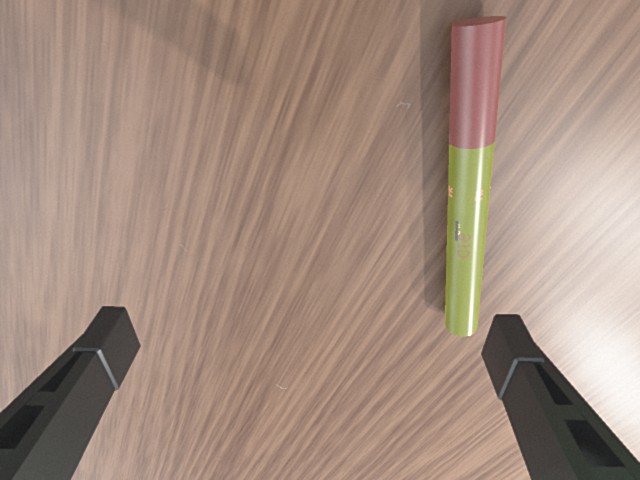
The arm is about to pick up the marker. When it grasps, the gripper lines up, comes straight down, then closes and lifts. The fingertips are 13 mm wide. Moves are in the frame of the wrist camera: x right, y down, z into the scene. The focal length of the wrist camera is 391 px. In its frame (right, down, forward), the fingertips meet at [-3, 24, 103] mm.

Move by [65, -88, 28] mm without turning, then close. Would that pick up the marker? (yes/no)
yes

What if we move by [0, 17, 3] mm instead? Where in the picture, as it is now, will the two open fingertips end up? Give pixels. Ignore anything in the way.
[140, 384] and [481, 393]

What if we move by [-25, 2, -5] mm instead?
[27, 340] and [396, 348]

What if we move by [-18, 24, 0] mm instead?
[66, 416] and [417, 425]

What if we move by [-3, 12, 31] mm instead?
[166, 341] and [438, 347]

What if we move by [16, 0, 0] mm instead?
[193, 326] and [546, 333]
